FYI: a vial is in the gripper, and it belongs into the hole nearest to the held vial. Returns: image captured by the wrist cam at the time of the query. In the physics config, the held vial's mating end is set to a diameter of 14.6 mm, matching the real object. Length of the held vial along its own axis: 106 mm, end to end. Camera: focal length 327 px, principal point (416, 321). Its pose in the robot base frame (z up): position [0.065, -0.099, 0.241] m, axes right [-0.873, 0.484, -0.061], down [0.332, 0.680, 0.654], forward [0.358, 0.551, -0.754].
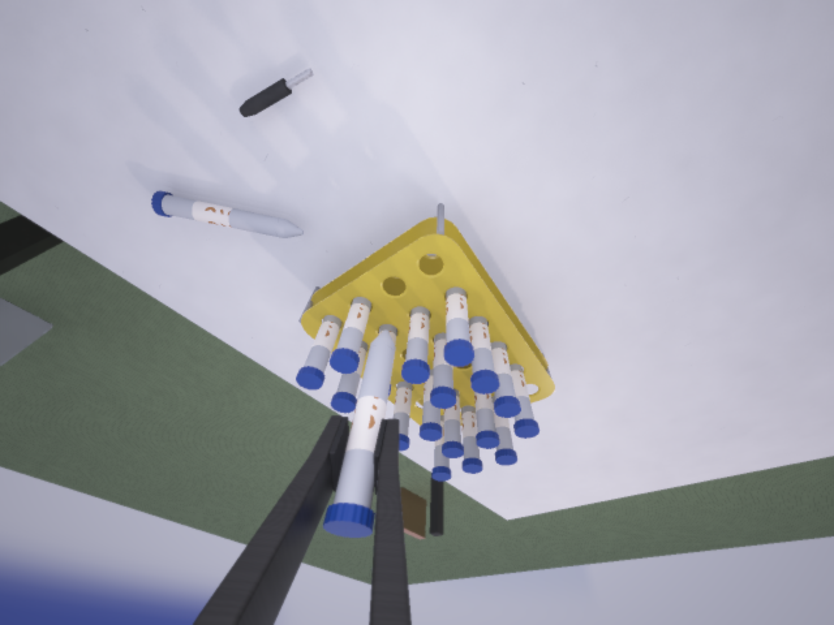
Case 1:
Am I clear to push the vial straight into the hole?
Yes. It's lined up and straight, so guide it straight in.
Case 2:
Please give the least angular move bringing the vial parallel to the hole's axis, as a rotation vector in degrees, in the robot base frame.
[0, 0, 0]
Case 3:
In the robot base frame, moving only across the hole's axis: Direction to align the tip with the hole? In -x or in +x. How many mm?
0.6 mm +x
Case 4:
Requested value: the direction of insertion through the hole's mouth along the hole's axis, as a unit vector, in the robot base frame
[0.00, 0.00, -1.00]
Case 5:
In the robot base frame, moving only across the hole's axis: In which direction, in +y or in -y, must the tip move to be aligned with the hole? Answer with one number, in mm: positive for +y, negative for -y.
+0.2
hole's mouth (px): (394, 287)
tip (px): (385, 332)
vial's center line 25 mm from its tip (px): (380, 362)
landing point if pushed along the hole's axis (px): (394, 286)
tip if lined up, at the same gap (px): (385, 332)
